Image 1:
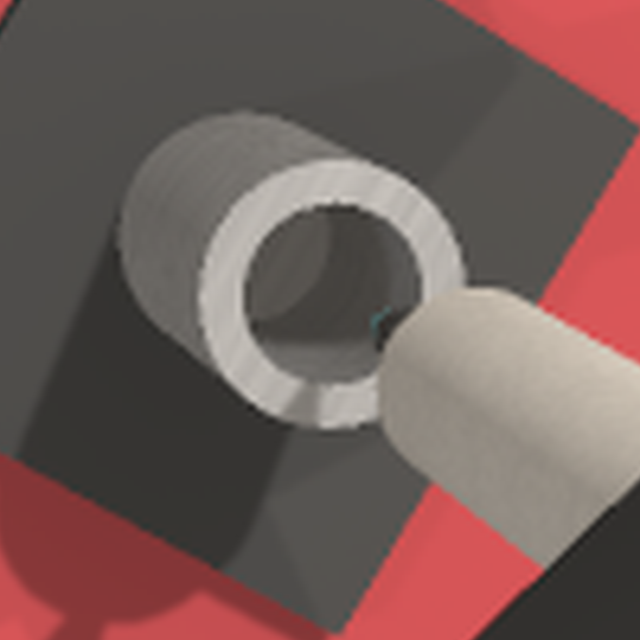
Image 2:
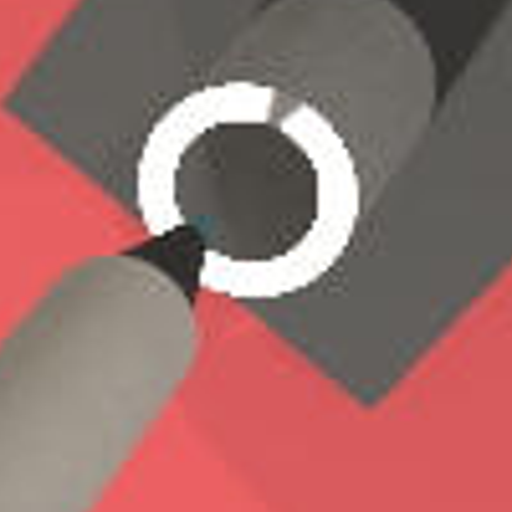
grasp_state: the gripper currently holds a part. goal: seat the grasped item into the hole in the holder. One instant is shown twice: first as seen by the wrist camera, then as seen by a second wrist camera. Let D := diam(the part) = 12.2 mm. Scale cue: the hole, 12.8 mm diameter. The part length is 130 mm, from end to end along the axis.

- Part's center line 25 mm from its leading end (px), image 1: [475, 387]
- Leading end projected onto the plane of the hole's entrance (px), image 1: [347, 301]
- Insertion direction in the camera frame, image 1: [-0.34, -0.19, 0.92]
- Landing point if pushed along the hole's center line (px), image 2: [235, 184]
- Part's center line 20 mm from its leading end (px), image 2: [135, 309]
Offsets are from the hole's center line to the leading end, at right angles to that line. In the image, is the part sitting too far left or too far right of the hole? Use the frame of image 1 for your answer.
Right
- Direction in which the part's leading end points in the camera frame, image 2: [0.41, -0.45, 0.79]
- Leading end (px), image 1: [378, 322]
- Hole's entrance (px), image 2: [246, 191]
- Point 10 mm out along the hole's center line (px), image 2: [213, 232]
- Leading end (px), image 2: [206, 219]
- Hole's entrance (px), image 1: [333, 294]
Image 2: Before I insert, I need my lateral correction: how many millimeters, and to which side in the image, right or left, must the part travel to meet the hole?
1.0 mm, right
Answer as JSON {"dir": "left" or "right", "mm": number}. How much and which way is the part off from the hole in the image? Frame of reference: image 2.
{"dir": "left", "mm": 1.0}
